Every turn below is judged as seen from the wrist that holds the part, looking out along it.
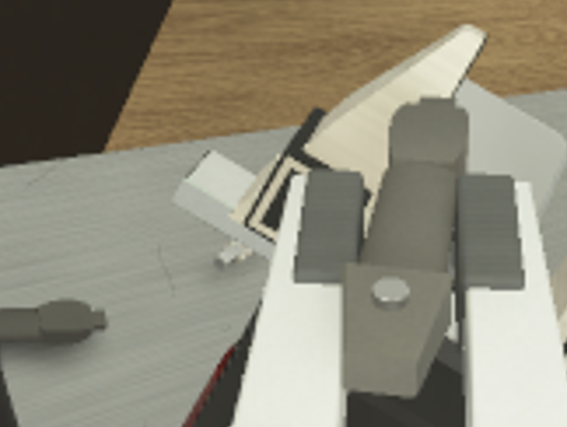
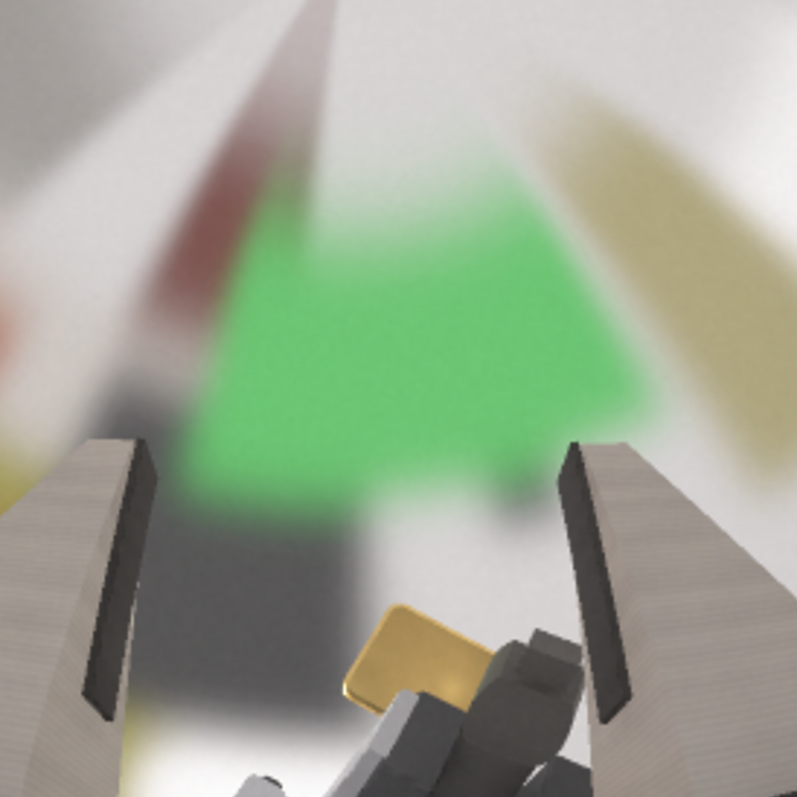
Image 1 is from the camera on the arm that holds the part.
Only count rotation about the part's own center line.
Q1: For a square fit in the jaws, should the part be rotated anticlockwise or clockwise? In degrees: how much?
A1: 0°
